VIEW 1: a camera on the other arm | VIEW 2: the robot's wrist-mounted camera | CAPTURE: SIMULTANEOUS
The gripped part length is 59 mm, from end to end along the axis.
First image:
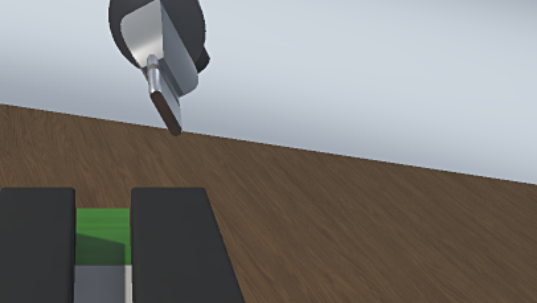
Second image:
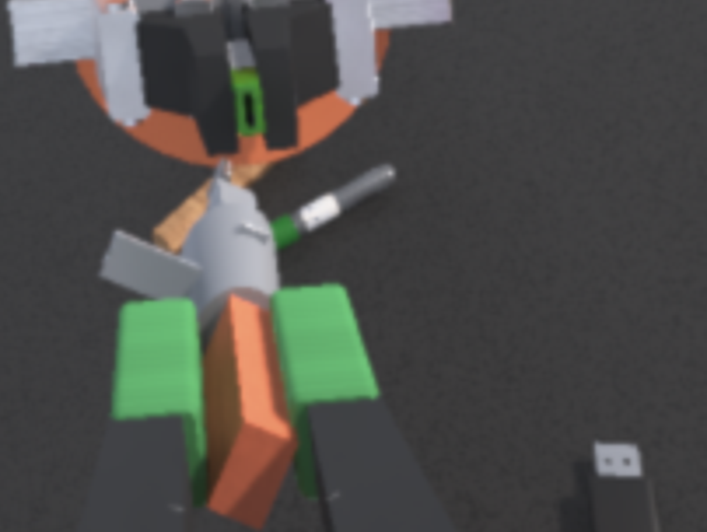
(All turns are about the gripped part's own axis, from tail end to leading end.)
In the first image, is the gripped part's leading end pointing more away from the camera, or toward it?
Toward
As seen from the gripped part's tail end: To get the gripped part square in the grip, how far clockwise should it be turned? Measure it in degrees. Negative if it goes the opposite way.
-29
